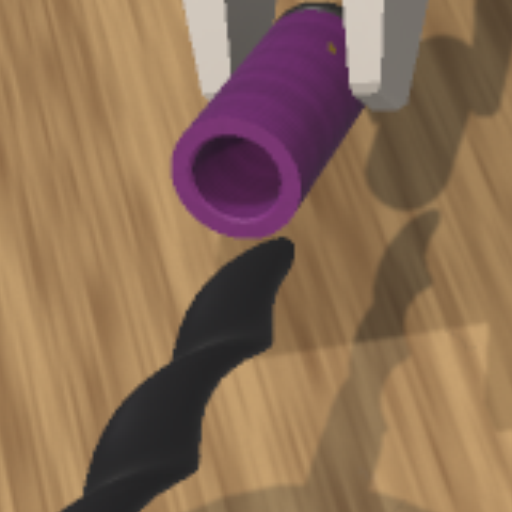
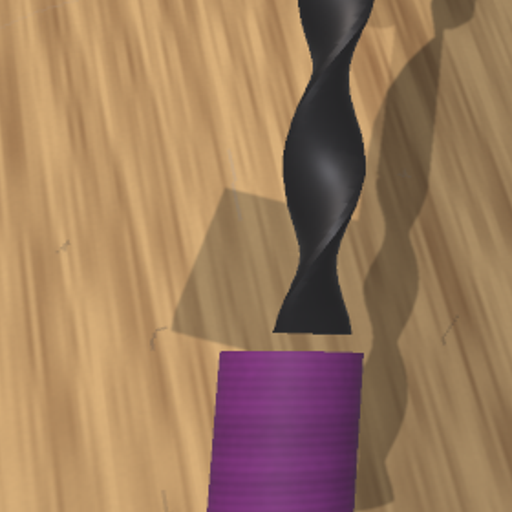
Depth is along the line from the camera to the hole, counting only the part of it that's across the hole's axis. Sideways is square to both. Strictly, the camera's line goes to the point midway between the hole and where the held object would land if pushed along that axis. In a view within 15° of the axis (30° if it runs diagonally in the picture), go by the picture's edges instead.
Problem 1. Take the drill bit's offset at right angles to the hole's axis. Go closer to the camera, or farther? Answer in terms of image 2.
Closer.

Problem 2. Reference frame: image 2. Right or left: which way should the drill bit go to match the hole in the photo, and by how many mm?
Left, 1.4 mm

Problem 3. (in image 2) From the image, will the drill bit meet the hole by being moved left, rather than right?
Yes

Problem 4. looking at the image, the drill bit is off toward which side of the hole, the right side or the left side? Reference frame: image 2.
the right side
